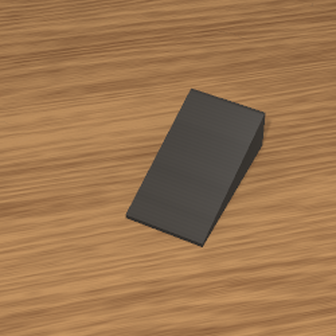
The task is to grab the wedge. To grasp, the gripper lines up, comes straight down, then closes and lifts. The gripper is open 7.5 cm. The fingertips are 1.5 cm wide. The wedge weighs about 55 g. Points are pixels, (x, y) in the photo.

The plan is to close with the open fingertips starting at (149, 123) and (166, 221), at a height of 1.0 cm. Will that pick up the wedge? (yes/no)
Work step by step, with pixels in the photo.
Way in: clear.
The fingers overlap it by 0.8 cm from their tips.
They meet a corner or a slope.
That's too steep for friction to hold.
Answer: no
